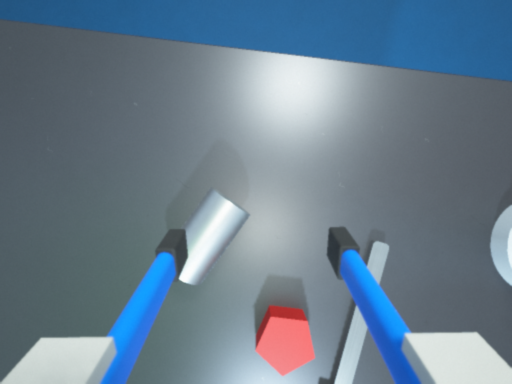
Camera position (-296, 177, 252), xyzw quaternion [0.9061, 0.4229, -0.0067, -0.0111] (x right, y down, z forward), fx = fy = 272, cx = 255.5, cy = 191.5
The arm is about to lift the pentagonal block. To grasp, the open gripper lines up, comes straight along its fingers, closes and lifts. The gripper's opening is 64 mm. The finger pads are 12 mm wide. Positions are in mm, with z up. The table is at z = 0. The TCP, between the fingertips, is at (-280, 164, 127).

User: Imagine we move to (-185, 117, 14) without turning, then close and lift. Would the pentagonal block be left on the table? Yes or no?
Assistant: No
